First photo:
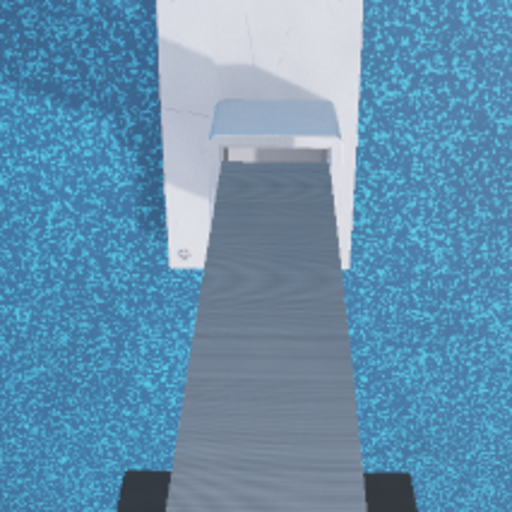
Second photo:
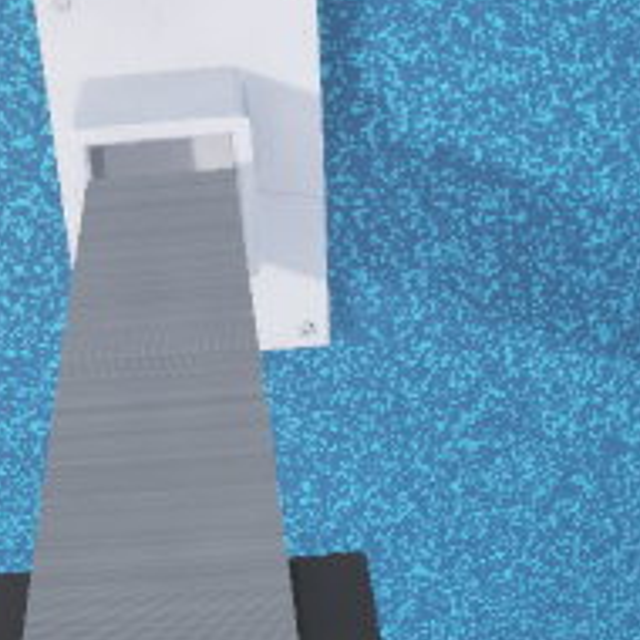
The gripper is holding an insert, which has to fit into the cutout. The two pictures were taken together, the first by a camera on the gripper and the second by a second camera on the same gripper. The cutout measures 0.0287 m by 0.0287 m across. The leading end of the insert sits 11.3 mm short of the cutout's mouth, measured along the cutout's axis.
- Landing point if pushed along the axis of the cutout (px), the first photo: (275, 192)
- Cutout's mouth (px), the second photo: (166, 207)
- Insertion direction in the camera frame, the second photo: [0.00, -0.46, 0.89]
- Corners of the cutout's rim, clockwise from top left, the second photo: (87, 148), (232, 136), (241, 263), (104, 274)
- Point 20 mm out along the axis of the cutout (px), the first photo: (274, 230)
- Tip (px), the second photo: (166, 240)
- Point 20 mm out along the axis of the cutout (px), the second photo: (166, 254)
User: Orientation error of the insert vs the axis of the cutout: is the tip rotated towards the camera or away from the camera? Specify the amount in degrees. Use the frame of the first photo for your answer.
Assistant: 1 deg towards
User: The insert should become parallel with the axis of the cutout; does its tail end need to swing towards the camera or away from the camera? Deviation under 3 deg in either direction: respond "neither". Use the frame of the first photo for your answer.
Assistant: neither
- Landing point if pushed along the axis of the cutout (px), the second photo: (166, 214)
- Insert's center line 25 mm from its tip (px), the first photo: (273, 258)
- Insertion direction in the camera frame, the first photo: [0.01, -0.48, 0.88]
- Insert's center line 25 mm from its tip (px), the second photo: (167, 304)
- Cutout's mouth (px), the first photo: (274, 196)
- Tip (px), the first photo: (275, 210)
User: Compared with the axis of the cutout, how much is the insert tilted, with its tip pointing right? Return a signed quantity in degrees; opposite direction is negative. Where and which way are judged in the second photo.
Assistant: 0
